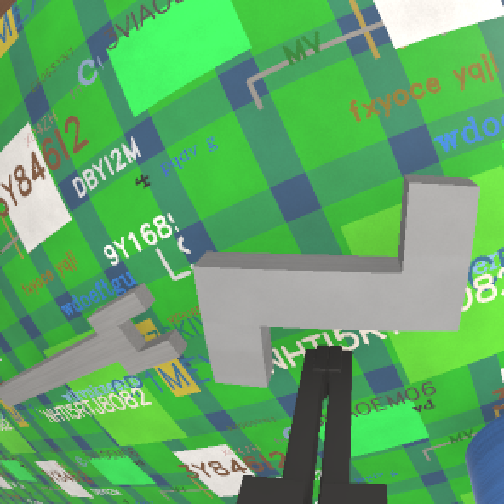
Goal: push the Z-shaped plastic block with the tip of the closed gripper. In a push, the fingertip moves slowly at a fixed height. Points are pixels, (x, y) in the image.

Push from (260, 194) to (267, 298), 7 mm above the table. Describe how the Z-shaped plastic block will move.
It slides, and turns counterclockwise by about 20° (seen from above).
